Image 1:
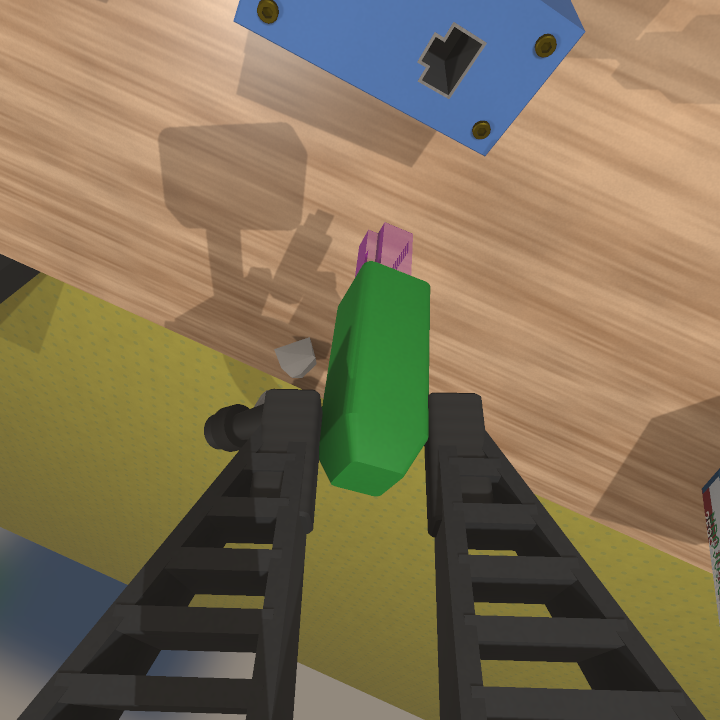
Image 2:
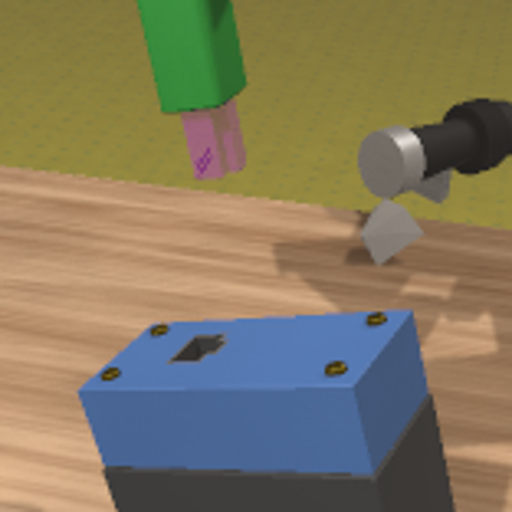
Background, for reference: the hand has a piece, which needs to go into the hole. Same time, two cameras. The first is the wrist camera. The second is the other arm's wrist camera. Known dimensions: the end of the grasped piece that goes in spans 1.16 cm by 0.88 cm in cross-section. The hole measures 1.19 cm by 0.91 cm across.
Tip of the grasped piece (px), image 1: [387, 246]
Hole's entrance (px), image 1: [451, 62]
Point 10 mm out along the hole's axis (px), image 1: [454, 87]
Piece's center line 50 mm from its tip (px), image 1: [368, 454]
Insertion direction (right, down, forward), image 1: [0.03, -0.81, 0.58]
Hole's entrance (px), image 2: [197, 348]
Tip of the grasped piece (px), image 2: [219, 170]
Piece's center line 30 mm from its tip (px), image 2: [190, 26]
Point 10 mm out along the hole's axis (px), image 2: [184, 304]
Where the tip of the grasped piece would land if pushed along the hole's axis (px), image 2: [252, 292]
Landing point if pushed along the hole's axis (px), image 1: [387, 166]

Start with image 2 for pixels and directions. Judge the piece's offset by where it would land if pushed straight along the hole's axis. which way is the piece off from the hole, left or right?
right

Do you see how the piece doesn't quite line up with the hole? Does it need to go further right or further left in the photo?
It needs to go further left.

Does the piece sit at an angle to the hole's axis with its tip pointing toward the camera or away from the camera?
Away

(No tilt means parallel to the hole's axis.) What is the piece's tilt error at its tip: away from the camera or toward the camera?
The tip is off by 2° away from the camera.

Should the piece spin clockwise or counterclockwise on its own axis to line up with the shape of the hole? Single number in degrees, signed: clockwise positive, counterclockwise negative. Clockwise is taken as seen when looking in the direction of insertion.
4

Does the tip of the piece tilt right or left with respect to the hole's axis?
Left

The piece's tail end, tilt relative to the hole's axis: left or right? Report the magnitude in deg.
Right, 3°

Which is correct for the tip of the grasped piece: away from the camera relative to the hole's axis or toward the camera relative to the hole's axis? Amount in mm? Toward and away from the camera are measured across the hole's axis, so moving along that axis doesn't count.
Away, 23.6 mm

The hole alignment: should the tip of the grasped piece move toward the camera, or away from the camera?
Toward

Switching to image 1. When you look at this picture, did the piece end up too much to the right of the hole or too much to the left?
left

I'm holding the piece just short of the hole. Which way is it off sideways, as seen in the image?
Left.
